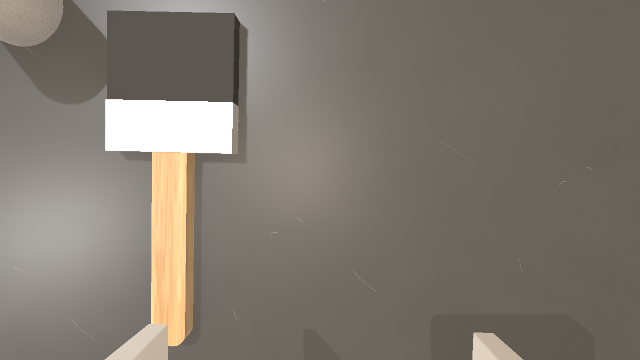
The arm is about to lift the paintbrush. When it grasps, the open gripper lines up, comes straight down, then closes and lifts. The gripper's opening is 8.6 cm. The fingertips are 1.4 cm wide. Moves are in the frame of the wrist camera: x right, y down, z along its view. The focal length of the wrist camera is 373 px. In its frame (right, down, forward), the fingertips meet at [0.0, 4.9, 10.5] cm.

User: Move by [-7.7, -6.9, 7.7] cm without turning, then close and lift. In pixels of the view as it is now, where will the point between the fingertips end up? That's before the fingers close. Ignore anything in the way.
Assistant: [162, 138]

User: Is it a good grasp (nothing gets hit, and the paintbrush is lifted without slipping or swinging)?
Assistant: No
